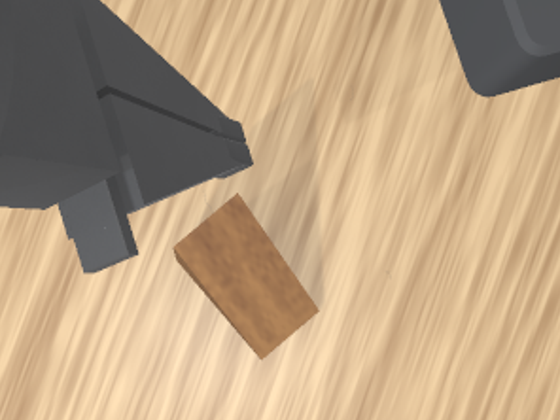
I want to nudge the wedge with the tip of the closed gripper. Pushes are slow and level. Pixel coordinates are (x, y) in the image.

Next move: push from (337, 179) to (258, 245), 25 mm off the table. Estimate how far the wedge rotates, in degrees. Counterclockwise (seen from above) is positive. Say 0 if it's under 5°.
0
